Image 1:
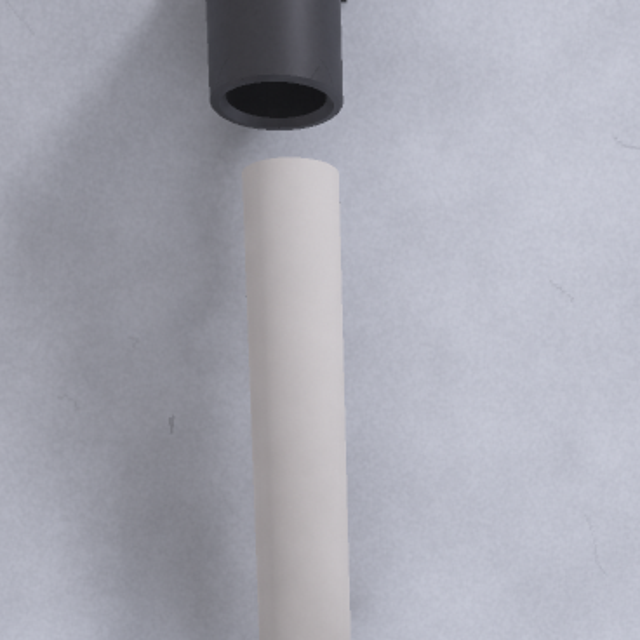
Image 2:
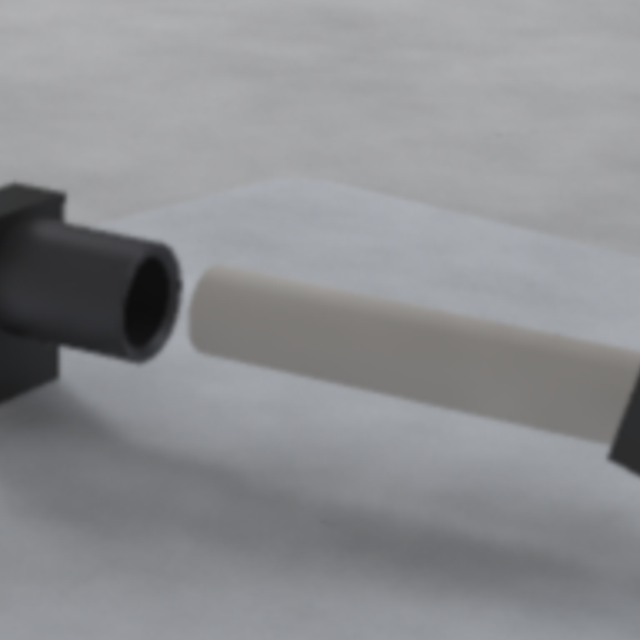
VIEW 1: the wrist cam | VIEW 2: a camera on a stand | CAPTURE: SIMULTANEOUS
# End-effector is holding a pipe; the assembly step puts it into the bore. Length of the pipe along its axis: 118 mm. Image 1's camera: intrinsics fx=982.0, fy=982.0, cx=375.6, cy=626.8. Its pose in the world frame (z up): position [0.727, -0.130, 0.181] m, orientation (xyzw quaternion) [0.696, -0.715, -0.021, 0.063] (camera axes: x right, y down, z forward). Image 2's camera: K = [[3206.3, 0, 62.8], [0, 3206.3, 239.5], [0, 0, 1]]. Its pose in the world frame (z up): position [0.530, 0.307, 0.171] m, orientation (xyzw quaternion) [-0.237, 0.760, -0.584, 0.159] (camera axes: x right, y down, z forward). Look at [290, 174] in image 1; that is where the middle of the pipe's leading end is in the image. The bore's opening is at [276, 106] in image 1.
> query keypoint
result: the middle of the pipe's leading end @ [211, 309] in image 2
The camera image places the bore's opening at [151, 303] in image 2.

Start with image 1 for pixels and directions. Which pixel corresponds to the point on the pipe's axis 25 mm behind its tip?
[295, 340]

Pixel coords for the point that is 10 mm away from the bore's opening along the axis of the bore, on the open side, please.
[279, 174]

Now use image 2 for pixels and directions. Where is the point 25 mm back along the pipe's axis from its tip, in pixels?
[346, 338]

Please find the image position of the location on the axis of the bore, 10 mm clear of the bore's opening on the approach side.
[204, 315]

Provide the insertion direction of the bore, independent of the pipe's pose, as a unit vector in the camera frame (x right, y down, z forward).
[-0.84, -0.18, 0.52]

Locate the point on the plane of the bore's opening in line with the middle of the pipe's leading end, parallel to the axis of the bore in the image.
[157, 297]

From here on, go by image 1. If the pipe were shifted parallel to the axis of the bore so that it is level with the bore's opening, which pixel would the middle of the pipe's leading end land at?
[288, 104]

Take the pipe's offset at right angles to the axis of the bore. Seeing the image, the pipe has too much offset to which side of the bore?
The right

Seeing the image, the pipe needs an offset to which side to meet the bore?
The left

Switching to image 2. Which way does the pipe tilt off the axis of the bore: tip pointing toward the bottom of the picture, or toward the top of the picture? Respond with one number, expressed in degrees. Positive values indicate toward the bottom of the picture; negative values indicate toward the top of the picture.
0

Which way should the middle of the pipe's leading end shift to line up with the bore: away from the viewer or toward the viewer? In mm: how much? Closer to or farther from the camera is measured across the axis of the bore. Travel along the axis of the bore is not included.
Toward, 1.5 mm
